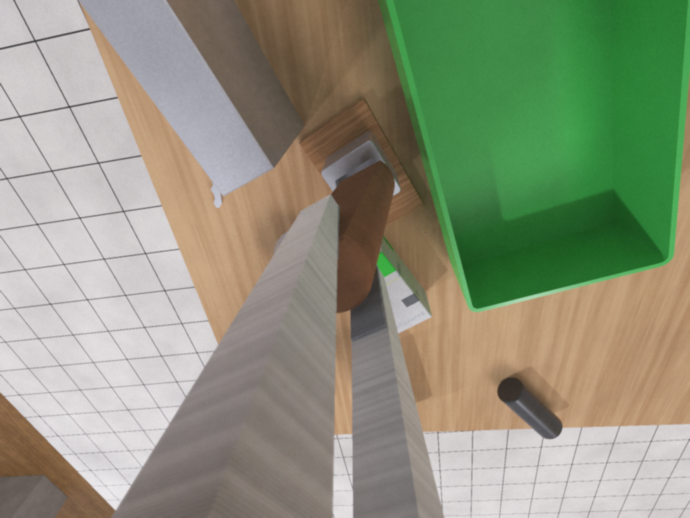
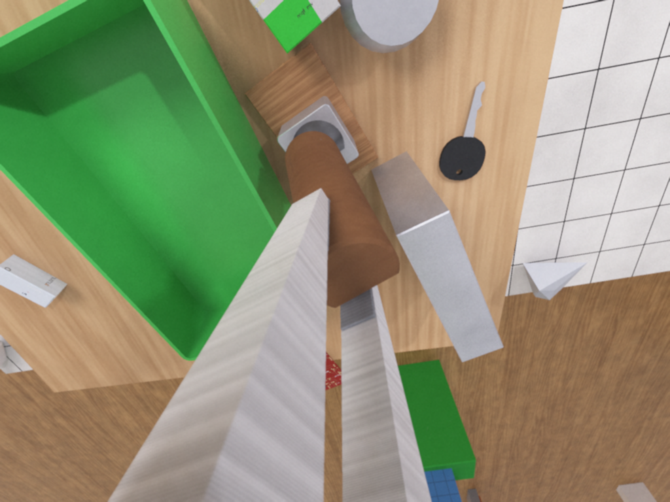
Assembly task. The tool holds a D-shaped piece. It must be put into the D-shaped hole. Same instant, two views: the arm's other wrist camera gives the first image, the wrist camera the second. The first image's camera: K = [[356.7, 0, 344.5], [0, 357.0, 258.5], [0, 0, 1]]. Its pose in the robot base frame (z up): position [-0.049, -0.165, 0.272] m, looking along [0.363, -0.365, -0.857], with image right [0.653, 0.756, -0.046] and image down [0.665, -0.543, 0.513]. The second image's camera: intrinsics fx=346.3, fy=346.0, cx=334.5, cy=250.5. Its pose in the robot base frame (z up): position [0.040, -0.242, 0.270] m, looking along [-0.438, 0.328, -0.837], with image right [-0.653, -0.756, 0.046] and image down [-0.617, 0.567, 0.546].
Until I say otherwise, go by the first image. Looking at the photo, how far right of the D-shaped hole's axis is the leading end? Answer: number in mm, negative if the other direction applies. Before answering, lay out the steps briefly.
Leading end at [367, 184], D-shaped hole at [361, 181]
Gap along the axis ≈ 10.0 mm
Pushed straight in, it lands at [367, 178]
Its miss has a component of 6.3 px right
Scale that way ≈ 1.86 px/mm
Offset = 6.3 / 1.86 = 3.4 mm
=> 3.4
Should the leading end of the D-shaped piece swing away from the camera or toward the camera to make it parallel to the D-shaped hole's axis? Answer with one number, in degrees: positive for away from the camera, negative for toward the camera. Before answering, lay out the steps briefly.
Leading end at [367, 184]
50 mm back along its center line: [350, 218]
If it were straight, that would be at [368, 226]
The difference has a component of 7.6 px toward the camera
At about 2.33 px/mm, that's 7.6 / 2.33 = 3.3 mm
Its tail end leans asin(3.3 / 50) = 4° that way, so its leading end points away from the camera
=> -4
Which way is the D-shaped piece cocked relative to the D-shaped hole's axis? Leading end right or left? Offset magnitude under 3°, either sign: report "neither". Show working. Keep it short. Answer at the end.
Leading end at [367, 184]
50 mm back along its center line: [350, 218]
If it were straight, that would be at [368, 226]
The difference has a component of 18.0 px left
At about 2.56 px/mm, that's 18.0 / 2.56 = 7.0 mm
Its tail end leans asin(7.0 / 50) = 8° that way, so its leading end points right
=> Right
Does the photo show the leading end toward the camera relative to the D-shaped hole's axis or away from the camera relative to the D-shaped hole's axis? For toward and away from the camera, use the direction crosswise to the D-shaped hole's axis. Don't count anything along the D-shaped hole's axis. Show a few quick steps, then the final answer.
The first image: leading end at [367, 184], D-shaped hole at [361, 181]
The second image: leading end at [312, 157], D-shaped hole at [318, 147]
Let g be the gap along the axis, d the offset away from the first image's camera, and s the offset to the right in the first image
s ≈ 3.4 mm
In the first image it looks 1.2 mm out along the axis: 0.32 g + 0.95 d - 0.03 s = 1.2
In the second image it looks 4.9 mm out along the axis: 0.28 g - 0.96 d + 0.03 s = 4.9
Solving: g = 10.1 mm, d = -2.0 mm
=> Toward
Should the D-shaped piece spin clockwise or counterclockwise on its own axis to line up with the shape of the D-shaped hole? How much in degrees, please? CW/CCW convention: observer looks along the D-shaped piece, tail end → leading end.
Counterclockwise, 2°
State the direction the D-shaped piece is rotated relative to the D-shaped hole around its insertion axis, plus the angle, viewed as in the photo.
clockwise, 2°
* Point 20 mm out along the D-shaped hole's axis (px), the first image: [360, 195]
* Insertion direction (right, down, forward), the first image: [0.05, -0.51, 0.86]
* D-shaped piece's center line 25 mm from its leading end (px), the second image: [319, 178]
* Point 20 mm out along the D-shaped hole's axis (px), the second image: [318, 159]
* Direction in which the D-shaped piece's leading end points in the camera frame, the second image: [-0.19, -0.59, 0.79]
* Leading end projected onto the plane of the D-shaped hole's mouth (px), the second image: [312, 151]
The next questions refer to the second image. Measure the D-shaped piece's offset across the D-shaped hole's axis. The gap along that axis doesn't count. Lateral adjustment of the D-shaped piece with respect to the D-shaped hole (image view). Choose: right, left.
Right
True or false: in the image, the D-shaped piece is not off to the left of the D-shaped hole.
False
